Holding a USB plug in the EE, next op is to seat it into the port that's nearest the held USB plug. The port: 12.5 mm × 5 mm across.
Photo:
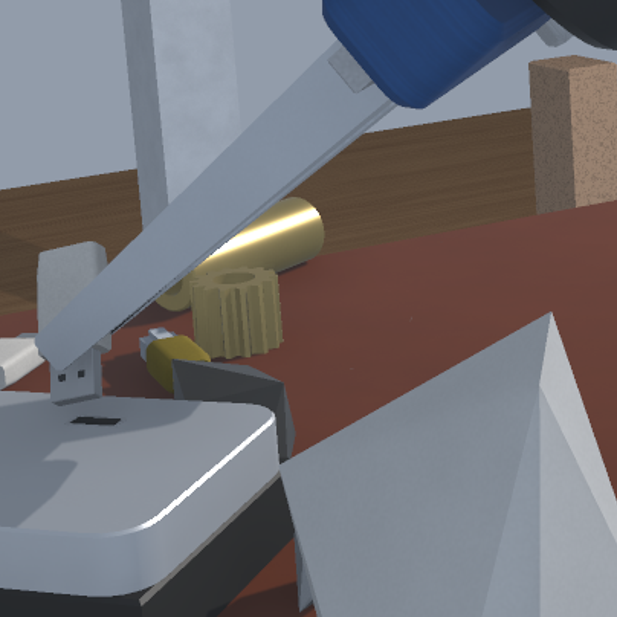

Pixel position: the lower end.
x=76, y=400
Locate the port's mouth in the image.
x=96, y=421
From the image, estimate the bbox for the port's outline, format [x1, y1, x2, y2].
[68, 416, 123, 425]
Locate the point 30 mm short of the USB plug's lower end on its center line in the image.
x=73, y=286
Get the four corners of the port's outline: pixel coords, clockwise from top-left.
x=68, y=423, x=78, y=416, x=123, y=418, x=113, y=425
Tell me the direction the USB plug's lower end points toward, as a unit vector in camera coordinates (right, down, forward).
[0.12, 0.90, -0.41]
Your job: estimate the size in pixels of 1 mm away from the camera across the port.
1.3
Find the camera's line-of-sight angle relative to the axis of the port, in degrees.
71.1°
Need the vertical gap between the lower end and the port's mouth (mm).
5.6 mm
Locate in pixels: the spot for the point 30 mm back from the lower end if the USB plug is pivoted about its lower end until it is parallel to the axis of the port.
x=64, y=283
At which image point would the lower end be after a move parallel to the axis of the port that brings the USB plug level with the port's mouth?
x=78, y=421
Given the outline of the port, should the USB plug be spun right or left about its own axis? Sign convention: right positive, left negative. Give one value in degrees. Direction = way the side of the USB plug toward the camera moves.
-4.2
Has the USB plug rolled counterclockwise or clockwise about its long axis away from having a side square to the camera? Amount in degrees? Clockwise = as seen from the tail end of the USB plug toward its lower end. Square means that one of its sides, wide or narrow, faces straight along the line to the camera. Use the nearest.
clockwise, 27.6°
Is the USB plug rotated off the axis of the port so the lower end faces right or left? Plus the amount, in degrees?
left, 3.9°
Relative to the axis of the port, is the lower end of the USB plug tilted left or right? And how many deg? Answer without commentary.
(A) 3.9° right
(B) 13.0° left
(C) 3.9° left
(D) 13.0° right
C
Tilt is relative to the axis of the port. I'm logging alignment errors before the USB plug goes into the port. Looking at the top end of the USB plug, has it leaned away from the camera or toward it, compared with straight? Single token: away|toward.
away
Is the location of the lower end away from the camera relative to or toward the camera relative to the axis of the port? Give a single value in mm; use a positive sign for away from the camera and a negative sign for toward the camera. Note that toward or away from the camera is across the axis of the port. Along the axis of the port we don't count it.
1.3
